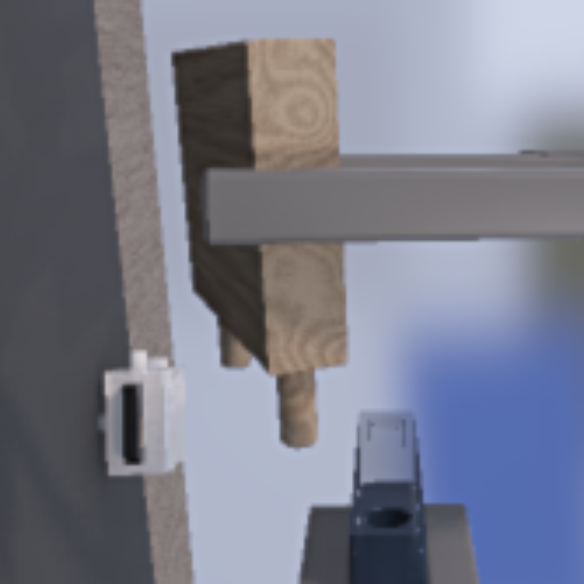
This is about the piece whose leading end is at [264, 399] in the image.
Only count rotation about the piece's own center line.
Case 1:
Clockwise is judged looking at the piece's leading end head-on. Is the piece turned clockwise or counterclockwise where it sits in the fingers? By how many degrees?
13° clockwise

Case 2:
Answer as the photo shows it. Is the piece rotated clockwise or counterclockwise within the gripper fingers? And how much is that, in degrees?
13° counterclockwise

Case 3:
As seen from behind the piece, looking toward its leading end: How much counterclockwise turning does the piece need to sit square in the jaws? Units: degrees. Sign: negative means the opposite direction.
-13
